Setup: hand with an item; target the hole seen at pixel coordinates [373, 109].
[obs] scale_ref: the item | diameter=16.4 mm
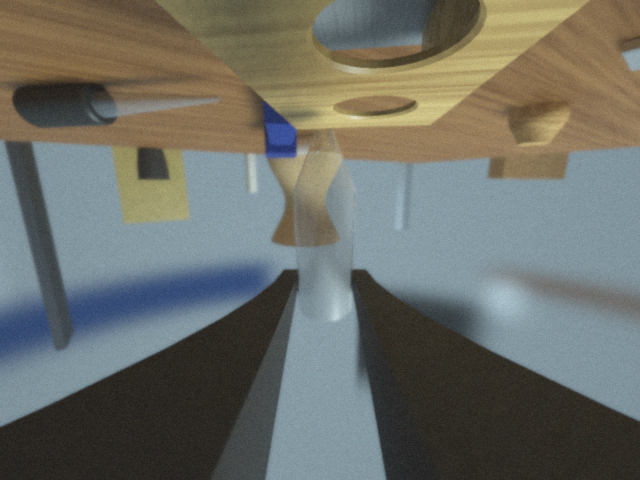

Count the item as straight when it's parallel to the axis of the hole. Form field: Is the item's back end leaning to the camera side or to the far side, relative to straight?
The back end leans 9° to the far side.
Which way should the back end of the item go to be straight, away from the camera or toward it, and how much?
Toward the camera, 9 degrees.
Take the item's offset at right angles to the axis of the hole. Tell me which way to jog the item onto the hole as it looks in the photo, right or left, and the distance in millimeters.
Right, 11.5 millimeters
